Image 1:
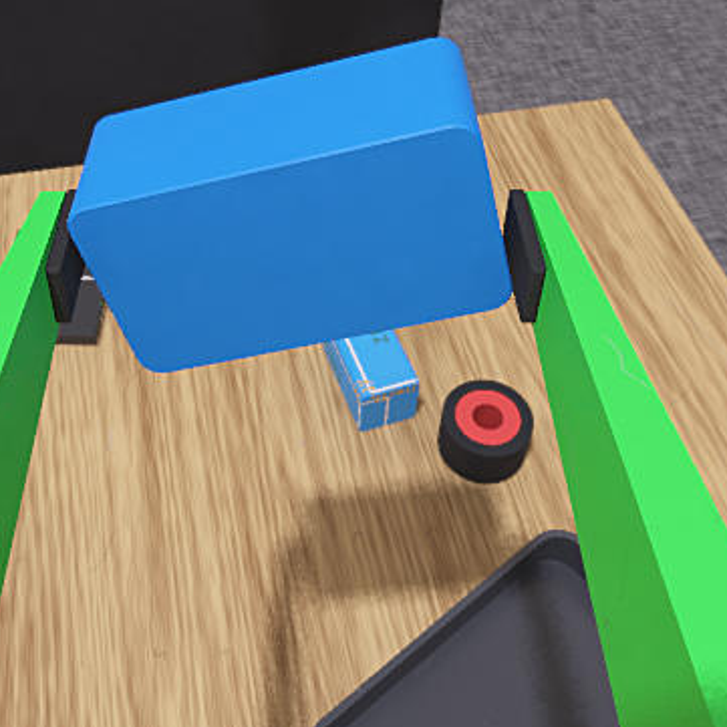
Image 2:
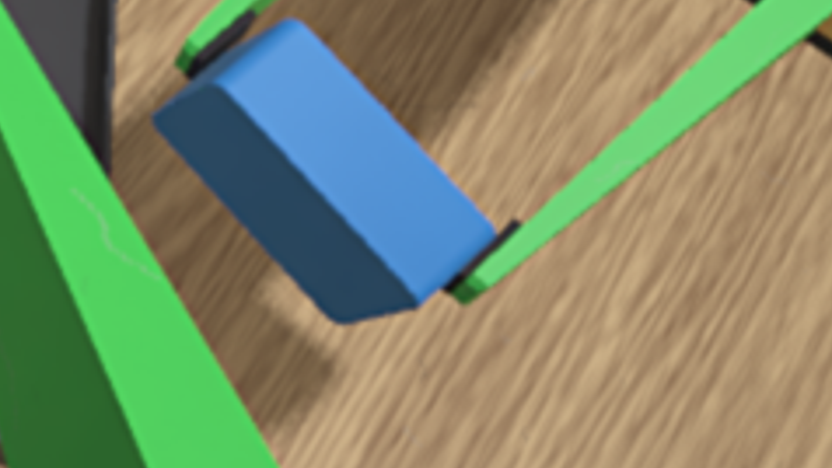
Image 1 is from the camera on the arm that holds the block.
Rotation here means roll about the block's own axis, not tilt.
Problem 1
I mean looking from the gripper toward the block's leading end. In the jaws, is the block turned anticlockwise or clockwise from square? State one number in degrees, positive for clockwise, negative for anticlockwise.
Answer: -16
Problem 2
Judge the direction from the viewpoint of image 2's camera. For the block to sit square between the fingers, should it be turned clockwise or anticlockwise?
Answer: anticlockwise
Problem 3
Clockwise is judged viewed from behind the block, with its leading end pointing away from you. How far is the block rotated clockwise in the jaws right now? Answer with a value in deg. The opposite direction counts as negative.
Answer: -16
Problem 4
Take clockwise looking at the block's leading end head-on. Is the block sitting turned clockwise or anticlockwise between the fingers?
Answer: clockwise
